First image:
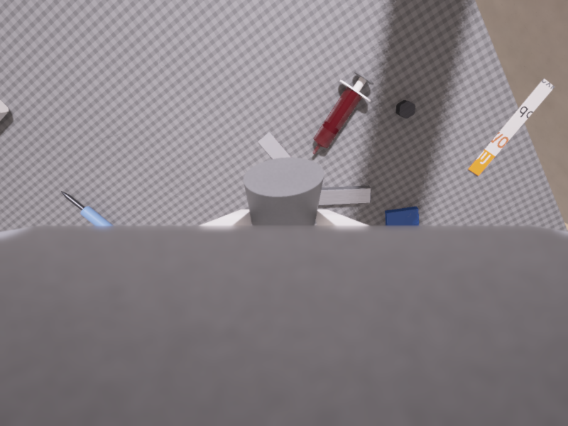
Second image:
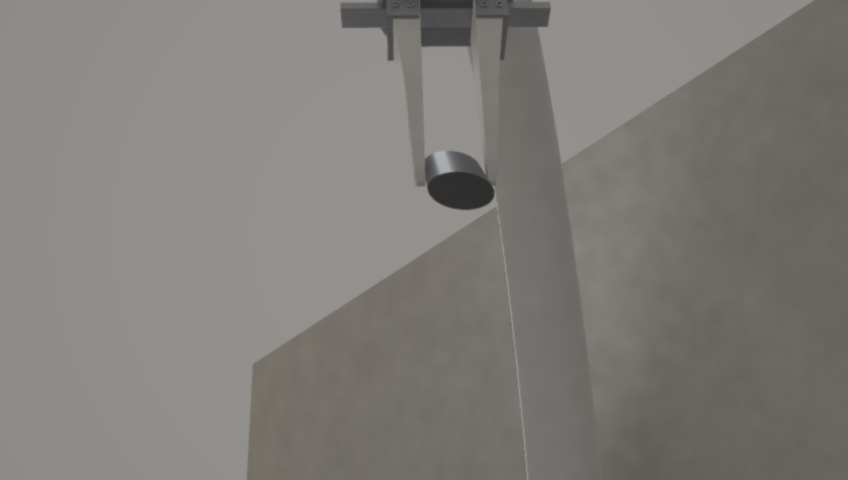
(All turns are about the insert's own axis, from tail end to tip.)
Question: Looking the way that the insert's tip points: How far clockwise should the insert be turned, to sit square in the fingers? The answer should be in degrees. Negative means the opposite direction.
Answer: 7.6
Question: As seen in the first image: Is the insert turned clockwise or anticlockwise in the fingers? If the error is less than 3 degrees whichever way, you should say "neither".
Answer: anticlockwise
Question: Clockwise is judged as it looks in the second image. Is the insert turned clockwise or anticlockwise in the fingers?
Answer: clockwise
